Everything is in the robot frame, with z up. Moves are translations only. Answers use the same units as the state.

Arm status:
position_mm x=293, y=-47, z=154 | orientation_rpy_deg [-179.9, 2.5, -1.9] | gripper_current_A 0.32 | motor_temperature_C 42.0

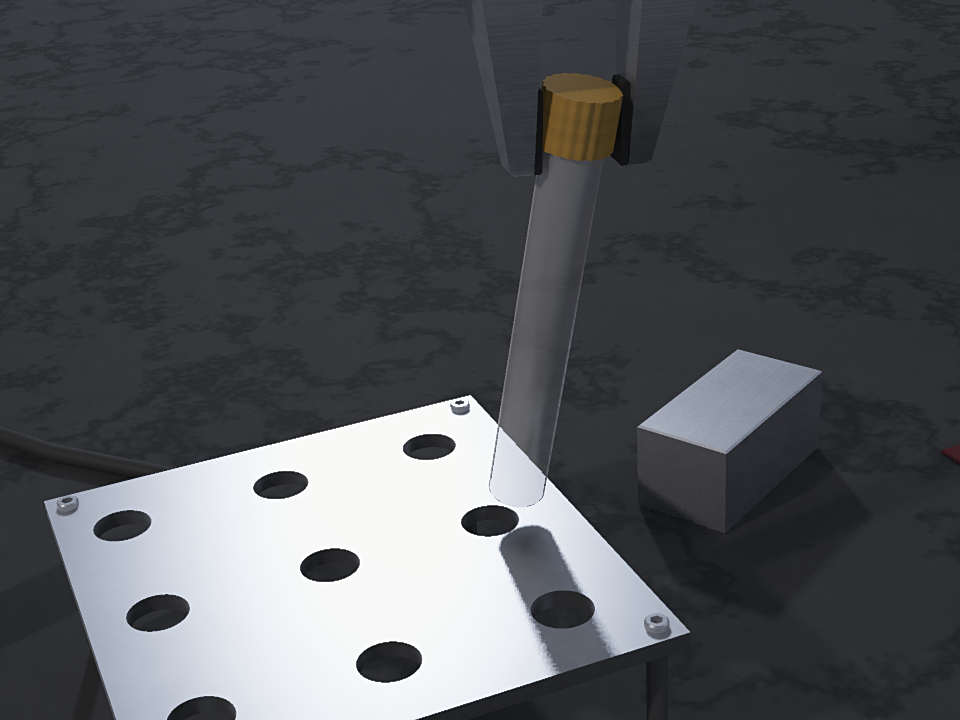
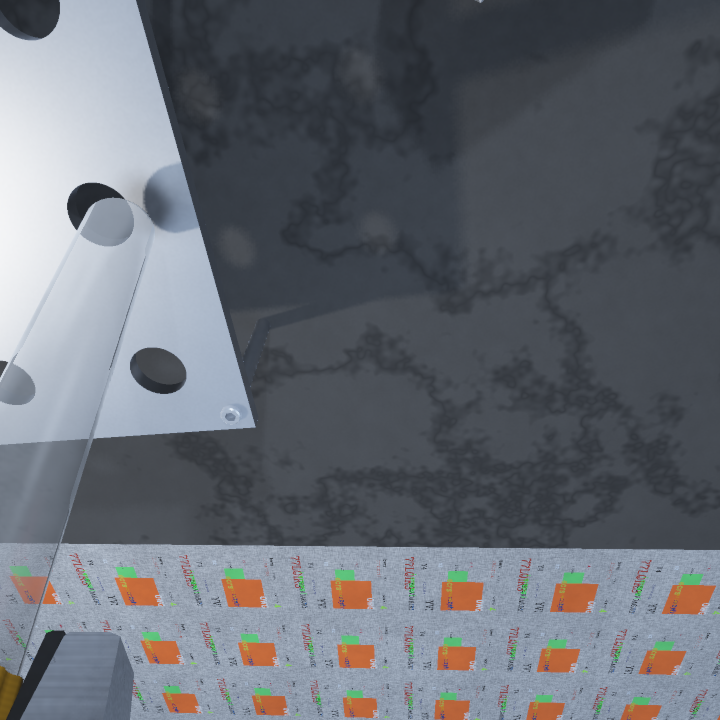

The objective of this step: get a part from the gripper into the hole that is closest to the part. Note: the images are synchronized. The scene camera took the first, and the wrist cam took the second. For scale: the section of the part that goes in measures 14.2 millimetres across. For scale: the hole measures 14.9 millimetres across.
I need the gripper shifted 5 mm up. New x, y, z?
x=293, y=-47, z=159
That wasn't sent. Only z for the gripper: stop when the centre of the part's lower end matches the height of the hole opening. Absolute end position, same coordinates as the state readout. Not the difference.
x=293, y=-47, z=147
